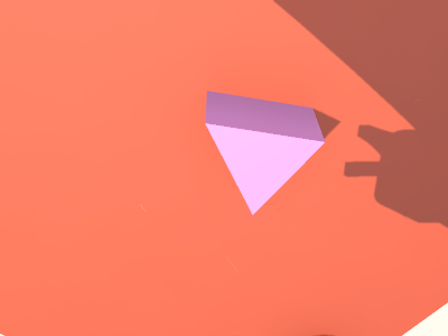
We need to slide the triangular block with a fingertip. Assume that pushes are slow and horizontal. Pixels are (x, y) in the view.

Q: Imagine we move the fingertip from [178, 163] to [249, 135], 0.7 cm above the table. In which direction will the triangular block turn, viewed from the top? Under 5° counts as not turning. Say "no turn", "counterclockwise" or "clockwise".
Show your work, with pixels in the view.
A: In the view, it goes mostly right.
The center of mass is at [258, 143]. Projected to the push's height, it's at [257, 132].
The push's line passes through the center of mass.
Pushing right, through the center of mass, slides it with almost no turn.
Answer: no turn
